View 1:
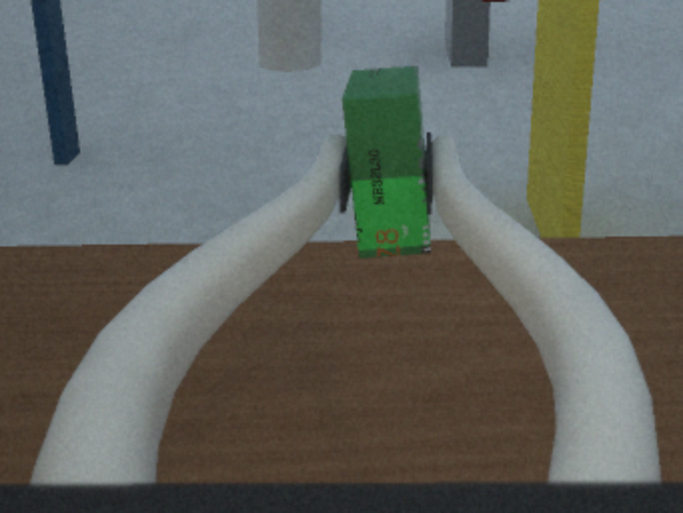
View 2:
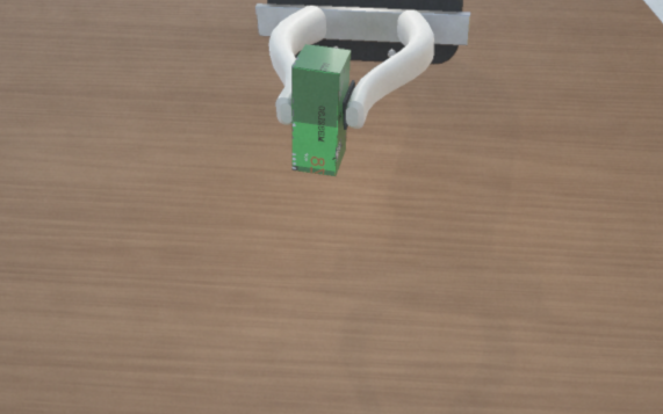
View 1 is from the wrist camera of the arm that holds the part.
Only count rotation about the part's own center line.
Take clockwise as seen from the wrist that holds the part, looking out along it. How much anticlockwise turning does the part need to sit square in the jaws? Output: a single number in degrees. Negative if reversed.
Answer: -5.1

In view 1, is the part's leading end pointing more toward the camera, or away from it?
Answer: away

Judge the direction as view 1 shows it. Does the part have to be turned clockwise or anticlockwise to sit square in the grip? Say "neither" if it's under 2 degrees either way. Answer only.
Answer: clockwise

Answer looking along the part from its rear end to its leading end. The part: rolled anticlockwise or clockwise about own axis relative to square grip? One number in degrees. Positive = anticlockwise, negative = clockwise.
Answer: +5.1

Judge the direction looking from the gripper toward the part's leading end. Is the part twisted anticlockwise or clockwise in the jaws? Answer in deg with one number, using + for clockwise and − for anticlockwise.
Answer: -5.1
